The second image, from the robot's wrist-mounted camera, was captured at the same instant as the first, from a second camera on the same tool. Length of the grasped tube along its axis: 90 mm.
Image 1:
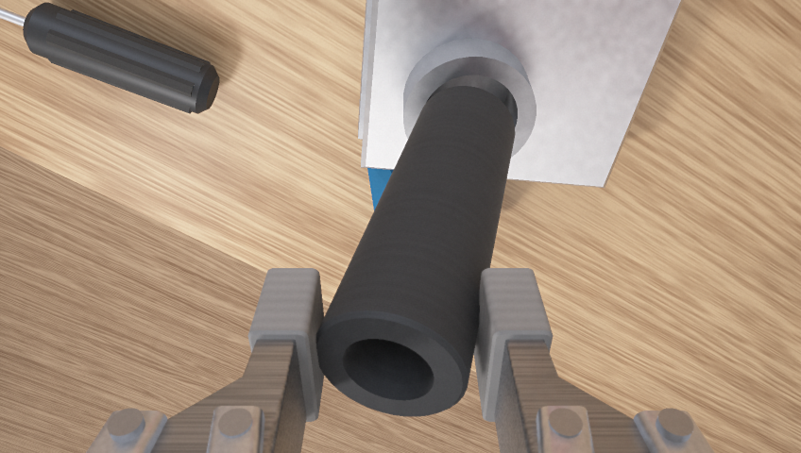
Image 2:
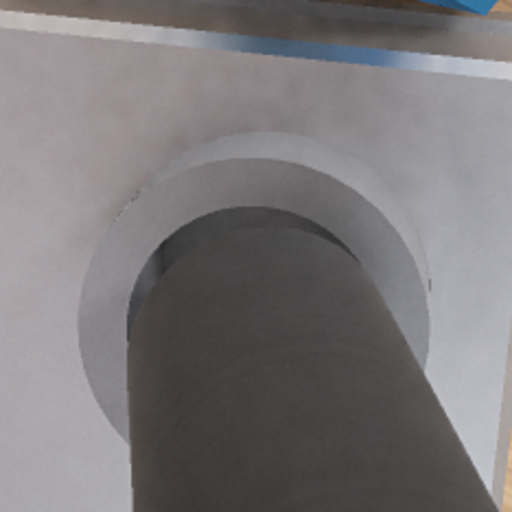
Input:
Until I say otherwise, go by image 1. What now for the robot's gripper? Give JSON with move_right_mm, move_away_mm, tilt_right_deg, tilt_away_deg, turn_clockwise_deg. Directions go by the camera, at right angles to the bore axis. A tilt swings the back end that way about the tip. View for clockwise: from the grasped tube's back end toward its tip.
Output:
{"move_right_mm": 1.8, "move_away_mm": 0.4, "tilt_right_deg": 13, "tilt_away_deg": 5, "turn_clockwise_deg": 0}
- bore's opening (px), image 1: (469, 119)
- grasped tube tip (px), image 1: (465, 131)
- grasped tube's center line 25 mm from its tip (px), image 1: (450, 177)
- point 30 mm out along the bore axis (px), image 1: (479, 176)
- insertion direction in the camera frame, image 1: [0.00, -0.65, 0.76]
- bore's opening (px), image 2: (253, 330)
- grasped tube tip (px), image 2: (261, 354)
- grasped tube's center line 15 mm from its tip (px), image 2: (279, 416)
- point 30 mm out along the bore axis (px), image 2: (210, 451)
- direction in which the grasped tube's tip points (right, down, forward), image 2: [-0.24, -0.15, 0.96]
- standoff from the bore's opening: 0.7 cm
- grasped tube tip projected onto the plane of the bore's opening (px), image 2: (269, 330)
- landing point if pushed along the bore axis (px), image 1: (463, 119)
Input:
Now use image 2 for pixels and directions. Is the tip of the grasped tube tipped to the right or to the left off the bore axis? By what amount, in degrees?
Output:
13.9° left
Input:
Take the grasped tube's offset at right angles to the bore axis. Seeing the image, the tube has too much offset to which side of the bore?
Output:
The right
